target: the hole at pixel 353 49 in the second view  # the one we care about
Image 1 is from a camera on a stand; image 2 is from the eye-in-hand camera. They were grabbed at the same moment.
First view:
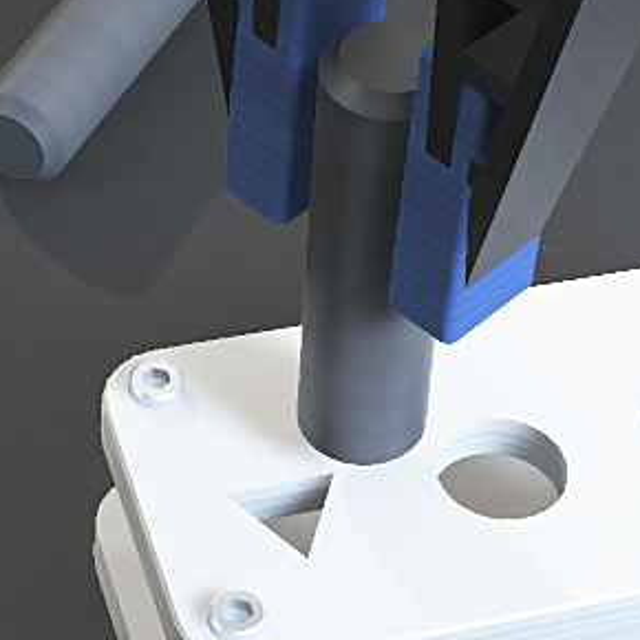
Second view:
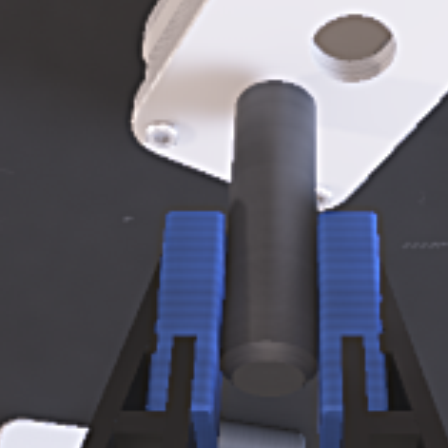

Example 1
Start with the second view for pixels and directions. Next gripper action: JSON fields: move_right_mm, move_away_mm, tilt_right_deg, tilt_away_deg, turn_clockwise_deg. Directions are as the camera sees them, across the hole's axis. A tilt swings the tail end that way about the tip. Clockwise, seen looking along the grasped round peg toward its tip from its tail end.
{"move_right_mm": 11.9, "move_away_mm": -7.7, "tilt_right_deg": 1, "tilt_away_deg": -2, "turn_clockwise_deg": 0}
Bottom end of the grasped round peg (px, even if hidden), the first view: (360, 426)
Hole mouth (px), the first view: (501, 468)
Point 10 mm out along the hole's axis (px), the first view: (513, 398)
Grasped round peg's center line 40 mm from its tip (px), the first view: (385, 129)
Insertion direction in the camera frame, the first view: [-0.11, 0.76, 0.64]
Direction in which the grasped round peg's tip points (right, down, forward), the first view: [-0.07, 0.75, 0.66]
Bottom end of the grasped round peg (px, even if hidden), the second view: (276, 102)
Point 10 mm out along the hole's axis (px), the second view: (355, 95)
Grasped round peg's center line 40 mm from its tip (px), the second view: (270, 319)
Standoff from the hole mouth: 2.8 mm
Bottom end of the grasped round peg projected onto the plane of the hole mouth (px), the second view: (276, 89)
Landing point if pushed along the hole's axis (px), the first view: (358, 446)
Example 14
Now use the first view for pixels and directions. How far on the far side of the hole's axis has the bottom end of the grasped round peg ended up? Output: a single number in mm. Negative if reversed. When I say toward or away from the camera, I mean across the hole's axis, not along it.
0.0
